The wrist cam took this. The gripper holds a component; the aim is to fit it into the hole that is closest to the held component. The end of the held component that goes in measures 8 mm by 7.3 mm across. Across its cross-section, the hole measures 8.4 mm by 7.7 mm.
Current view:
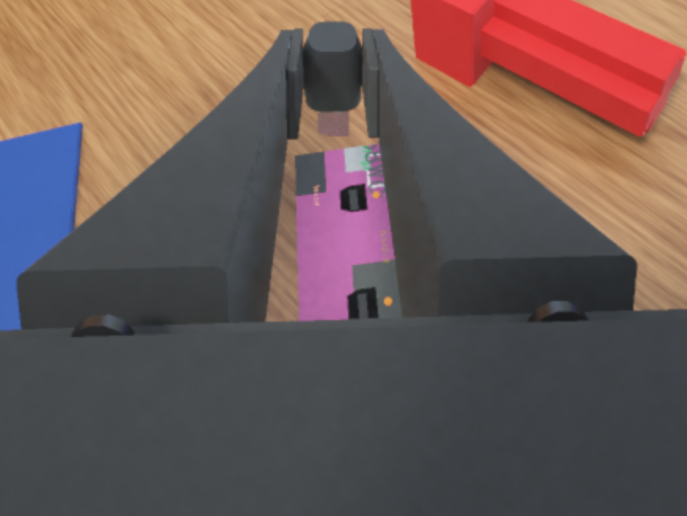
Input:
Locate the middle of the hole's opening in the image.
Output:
(353, 198)
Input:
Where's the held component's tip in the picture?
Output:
(333, 123)
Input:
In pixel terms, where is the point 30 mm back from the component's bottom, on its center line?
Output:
(332, 42)
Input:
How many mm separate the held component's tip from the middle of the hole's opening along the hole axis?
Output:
41.7 mm
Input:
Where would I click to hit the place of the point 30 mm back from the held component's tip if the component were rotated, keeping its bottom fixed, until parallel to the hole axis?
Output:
(313, 44)
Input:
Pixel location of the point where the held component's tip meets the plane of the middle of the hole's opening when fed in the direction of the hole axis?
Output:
(353, 205)
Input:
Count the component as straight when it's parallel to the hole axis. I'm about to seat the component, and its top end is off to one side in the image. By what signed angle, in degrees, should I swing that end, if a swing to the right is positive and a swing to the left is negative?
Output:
-8°
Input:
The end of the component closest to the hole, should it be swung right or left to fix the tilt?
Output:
It should be swung right.
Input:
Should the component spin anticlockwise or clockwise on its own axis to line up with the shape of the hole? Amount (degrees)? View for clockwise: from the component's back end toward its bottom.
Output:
Anticlockwise, 3°
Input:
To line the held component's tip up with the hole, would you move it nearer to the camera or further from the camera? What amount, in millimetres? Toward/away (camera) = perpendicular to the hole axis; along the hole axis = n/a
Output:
Further, 2.1 mm
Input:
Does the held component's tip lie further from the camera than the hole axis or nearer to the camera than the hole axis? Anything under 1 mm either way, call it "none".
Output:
Nearer
